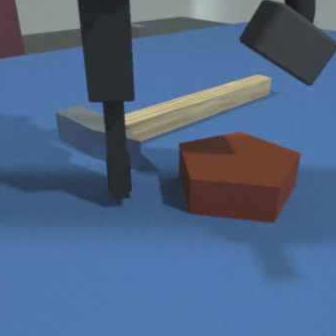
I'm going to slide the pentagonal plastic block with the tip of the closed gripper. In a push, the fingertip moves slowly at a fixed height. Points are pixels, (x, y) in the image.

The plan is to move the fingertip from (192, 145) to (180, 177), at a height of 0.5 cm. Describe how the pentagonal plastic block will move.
It slides, and turns counterclockwise by about 35° (seen from above).
